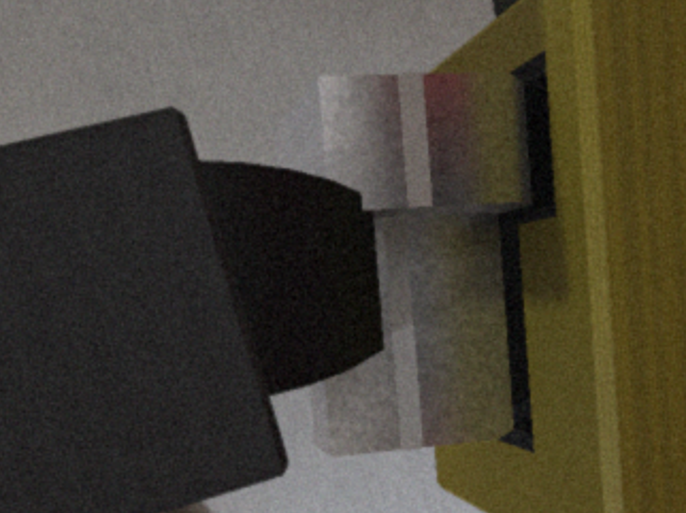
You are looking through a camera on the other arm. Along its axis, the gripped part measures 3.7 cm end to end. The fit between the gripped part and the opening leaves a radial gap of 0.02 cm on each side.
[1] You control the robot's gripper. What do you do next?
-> It's lined up and straight, so guide it straight in.
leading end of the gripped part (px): (487, 269)
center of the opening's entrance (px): (500, 268)
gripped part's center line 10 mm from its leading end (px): (360, 277)
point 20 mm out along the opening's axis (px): (240, 285)
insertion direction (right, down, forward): [0.95, -0.10, 0.29]
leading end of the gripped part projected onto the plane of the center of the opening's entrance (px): (500, 268)
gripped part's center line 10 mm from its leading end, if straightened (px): (360, 277)
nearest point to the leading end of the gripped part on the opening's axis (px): (487, 269)
